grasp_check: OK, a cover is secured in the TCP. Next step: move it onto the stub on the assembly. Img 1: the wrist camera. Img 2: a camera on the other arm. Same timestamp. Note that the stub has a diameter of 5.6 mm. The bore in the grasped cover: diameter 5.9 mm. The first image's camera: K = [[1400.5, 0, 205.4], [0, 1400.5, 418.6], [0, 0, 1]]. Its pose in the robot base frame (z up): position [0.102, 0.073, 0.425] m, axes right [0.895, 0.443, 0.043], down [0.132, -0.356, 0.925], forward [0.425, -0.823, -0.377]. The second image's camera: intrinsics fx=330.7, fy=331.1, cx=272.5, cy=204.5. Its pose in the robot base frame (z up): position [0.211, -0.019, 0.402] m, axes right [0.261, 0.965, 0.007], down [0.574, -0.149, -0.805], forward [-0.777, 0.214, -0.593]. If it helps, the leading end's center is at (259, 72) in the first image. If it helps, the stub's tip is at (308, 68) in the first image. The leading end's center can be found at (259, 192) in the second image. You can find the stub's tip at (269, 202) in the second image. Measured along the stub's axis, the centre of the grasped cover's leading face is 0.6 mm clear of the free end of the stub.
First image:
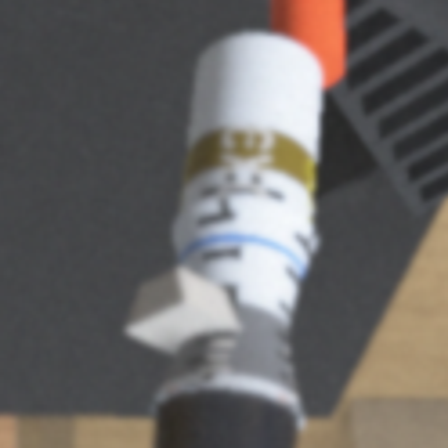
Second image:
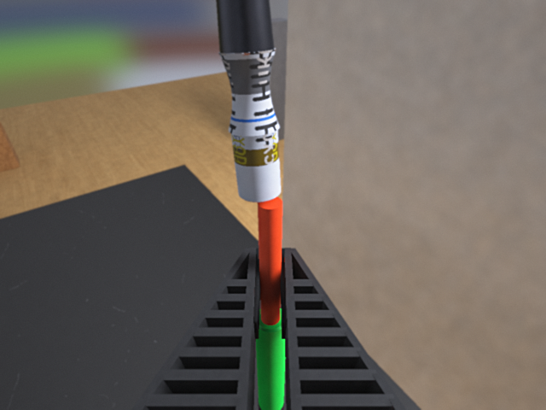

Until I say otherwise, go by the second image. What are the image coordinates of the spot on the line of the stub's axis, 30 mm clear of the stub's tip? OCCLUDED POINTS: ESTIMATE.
(269, 57)
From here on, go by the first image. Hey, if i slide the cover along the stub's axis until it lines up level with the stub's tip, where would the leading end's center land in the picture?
(259, 66)
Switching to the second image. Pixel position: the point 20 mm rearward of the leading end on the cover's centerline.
(251, 104)
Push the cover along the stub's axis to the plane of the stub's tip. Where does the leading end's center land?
(259, 194)
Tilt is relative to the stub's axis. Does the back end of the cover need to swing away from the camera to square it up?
No
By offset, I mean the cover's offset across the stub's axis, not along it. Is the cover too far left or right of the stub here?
left
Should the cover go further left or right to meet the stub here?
right
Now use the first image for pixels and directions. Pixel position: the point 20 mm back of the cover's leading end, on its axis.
(238, 295)
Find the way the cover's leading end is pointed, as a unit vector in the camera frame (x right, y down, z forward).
[0.09, -0.91, 0.40]
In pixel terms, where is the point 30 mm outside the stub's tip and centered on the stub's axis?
(321, 416)
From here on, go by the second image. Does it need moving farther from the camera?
No.
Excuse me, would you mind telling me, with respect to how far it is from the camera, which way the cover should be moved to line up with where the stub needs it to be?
Nearer the camera
